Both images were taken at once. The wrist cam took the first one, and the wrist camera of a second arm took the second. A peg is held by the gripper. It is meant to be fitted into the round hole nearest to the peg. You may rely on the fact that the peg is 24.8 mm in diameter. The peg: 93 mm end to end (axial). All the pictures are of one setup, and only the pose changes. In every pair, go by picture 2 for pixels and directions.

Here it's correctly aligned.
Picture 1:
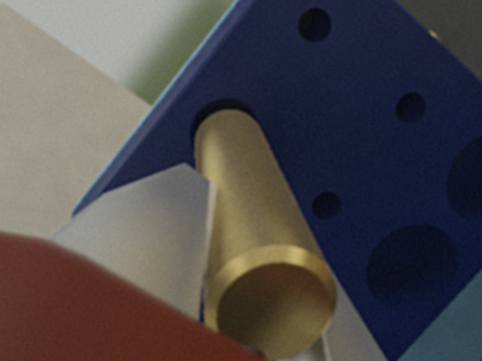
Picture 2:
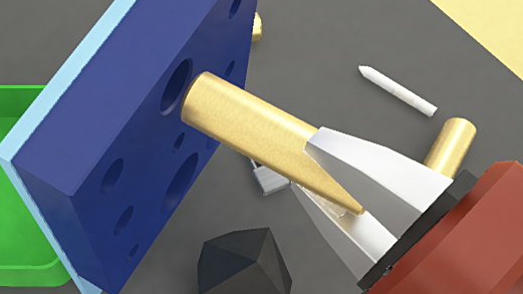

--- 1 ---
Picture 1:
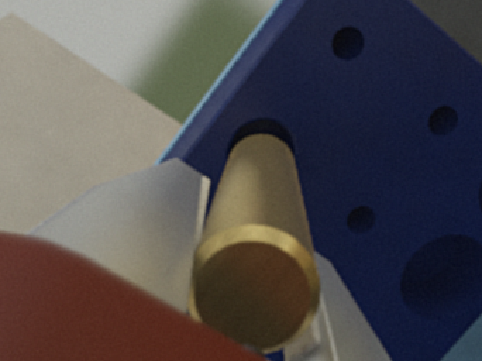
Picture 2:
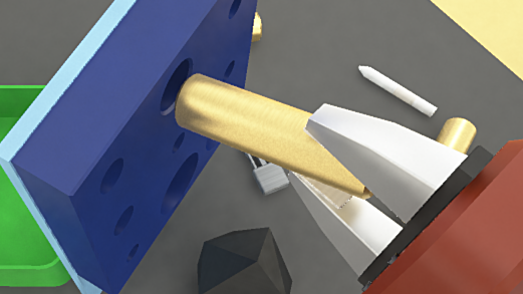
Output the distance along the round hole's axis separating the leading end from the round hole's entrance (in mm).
7.4 mm
